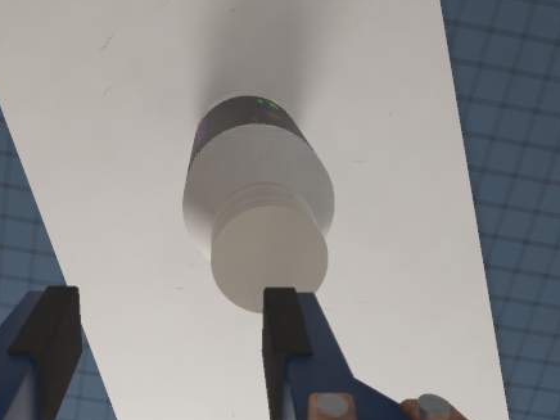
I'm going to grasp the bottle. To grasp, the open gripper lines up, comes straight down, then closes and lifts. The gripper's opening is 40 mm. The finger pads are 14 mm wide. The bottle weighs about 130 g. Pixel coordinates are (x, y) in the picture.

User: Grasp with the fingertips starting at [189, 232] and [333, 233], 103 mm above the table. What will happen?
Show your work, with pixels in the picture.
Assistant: Way in: clear.
The fingers overlap it by 23 mm from their tips.
Width at the pads: 28 mm
Once gripped, the pads press on it about 30° from head-on.
Weight: about 130 g
Center of mass: [252, 175], 2 mm horizontally from the middle of where it's gripped
The pads can hold that.
Answer: It's held firmly, and lifts cleanly.
